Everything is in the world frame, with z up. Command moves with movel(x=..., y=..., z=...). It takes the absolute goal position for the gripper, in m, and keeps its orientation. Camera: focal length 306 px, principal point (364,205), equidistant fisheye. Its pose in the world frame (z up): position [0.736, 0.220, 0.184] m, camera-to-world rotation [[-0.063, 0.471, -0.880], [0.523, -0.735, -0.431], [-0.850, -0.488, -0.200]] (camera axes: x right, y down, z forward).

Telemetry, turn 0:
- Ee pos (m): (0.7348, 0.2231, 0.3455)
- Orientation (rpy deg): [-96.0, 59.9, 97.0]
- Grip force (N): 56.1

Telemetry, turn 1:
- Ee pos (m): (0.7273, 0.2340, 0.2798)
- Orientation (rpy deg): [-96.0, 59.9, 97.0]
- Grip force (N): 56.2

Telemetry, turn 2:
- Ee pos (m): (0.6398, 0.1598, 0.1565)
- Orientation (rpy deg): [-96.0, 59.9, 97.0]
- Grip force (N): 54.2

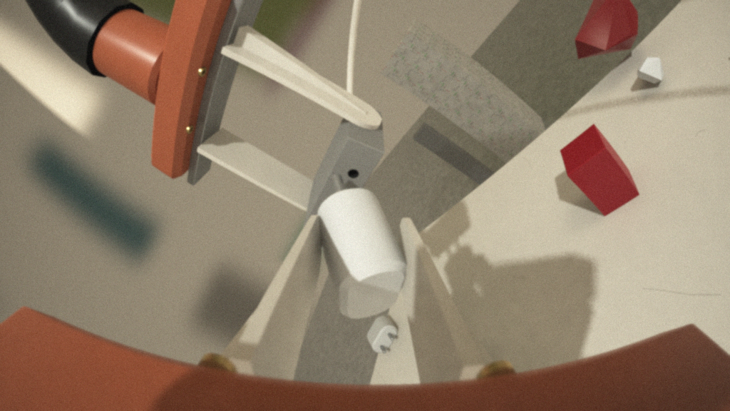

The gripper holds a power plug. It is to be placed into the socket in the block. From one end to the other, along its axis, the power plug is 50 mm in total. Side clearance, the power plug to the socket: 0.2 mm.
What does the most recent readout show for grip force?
54.2 N
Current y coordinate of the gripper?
0.1598
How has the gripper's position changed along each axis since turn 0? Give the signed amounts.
(-0.0950, -0.0633, -0.1890)
